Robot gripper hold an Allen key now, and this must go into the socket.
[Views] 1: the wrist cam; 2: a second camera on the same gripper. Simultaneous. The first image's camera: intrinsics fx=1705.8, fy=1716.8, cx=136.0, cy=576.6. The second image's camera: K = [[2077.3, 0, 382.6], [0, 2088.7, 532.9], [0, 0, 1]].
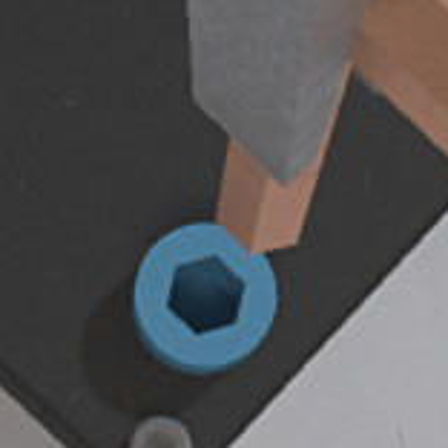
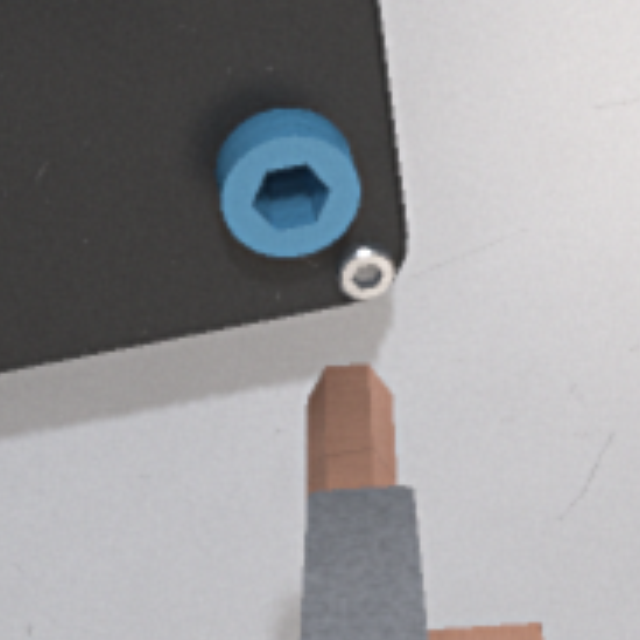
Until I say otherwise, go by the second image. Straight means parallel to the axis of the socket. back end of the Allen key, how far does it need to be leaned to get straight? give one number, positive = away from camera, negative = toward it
+6°
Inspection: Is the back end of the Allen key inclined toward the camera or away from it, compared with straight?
The back end is inclined 6° toward the camera.
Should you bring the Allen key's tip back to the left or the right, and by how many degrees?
The left, 7°
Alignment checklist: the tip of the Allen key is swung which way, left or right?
right
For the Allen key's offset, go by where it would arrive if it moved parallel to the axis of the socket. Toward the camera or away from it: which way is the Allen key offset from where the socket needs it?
Toward
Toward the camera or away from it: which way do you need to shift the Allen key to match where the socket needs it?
Away
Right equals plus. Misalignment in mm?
0.6 mm
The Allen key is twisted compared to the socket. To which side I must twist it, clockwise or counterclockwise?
Counterclockwise
